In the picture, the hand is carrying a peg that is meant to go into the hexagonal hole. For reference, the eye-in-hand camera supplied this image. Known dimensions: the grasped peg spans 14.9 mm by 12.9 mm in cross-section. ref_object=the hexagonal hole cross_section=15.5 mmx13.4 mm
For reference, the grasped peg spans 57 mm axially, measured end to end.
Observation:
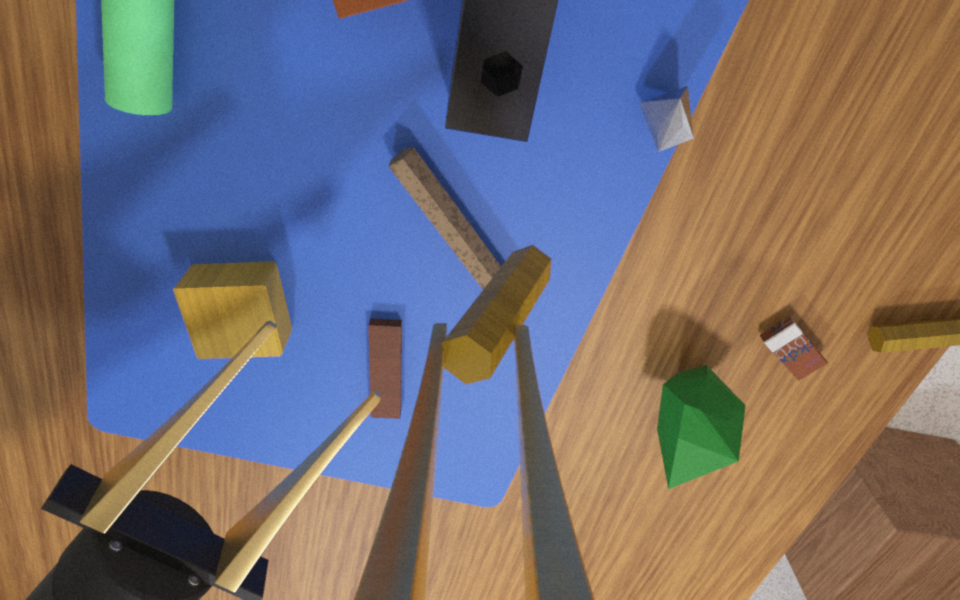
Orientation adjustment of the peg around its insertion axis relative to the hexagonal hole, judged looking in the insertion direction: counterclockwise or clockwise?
clockwise
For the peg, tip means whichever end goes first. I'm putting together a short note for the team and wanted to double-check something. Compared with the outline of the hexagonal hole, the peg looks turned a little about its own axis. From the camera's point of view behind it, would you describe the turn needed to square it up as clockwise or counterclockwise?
Clockwise
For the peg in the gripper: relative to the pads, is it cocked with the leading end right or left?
Right
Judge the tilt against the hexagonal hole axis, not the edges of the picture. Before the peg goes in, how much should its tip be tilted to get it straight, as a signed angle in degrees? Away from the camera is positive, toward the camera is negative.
-8°
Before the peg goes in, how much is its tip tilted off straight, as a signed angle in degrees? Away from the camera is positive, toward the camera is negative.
+8°
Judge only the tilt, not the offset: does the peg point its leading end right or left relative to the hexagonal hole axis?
Right
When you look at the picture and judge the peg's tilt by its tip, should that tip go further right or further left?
The tip should go further left.
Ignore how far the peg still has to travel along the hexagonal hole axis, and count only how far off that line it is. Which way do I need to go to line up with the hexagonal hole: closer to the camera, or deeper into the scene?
Closer to the camera.
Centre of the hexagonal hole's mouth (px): (501, 74)
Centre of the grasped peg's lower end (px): (531, 265)
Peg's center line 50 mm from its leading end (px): (476, 346)
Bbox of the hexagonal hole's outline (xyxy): [480, 51, 522, 96]
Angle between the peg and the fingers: 20°
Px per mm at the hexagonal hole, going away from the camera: 3.0
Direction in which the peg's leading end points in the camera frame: [0.35, -0.46, 0.82]
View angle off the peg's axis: 30°
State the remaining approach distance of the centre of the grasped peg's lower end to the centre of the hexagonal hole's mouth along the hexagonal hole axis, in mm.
Can't tell exactly from nearly end-on: probably 30 to 54 mm. A side view would help.
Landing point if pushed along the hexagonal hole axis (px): (521, 206)
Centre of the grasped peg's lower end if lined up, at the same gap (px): (508, 113)
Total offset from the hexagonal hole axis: 49.4 mm
